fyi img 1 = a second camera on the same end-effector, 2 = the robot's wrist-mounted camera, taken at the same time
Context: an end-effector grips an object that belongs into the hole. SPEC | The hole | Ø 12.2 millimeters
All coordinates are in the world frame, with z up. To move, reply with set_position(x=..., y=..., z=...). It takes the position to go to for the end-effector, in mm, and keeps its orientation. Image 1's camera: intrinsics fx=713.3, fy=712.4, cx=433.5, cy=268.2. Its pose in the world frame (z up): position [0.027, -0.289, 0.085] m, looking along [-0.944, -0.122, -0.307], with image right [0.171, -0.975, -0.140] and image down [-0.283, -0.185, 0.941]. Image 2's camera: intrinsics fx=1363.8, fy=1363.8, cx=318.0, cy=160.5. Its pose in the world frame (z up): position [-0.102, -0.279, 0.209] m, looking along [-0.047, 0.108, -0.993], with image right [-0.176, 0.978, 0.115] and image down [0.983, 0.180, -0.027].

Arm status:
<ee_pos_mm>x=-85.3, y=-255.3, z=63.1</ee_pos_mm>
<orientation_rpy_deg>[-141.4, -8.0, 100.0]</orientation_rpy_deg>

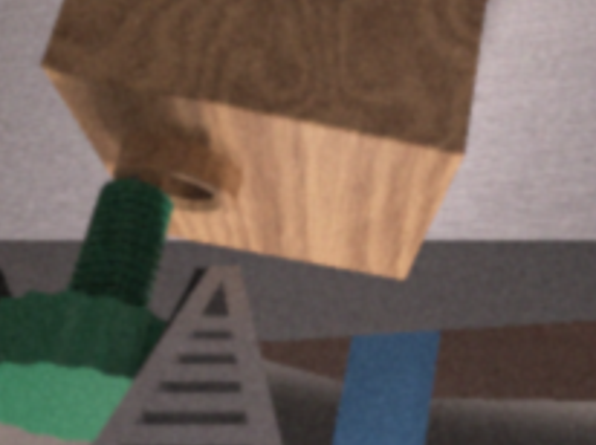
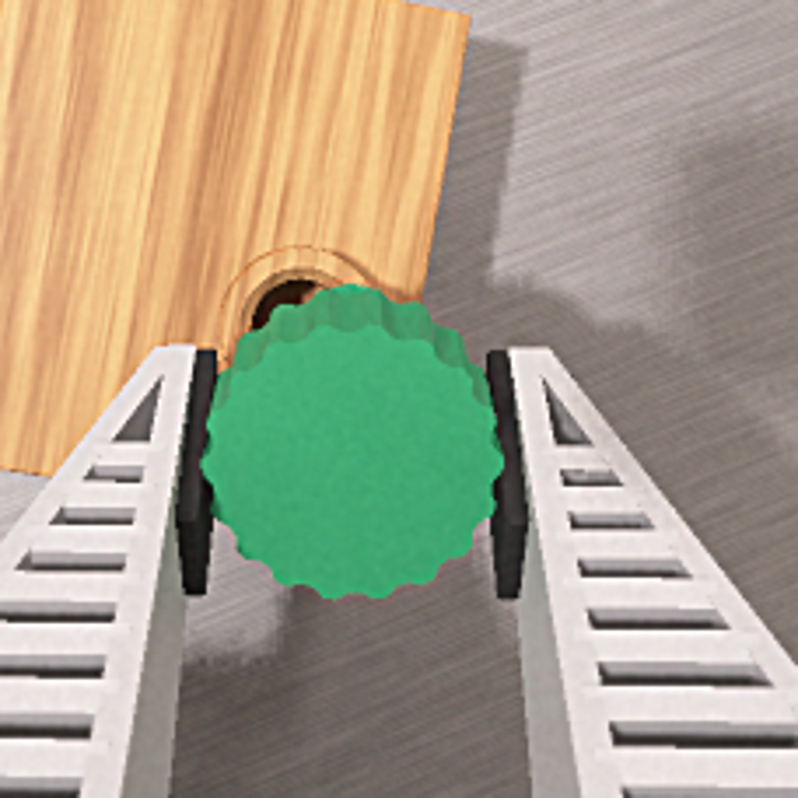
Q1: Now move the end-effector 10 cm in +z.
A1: set_position(x=-85.3, y=-255.3, z=163.1)
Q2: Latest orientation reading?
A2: [-141.4, -8.0, 100.0]
